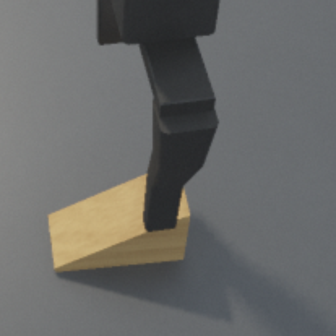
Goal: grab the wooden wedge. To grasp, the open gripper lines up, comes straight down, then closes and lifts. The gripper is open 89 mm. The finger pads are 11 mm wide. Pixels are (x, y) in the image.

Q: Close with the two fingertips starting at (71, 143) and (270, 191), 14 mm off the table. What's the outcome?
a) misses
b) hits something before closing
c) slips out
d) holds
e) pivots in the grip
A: a
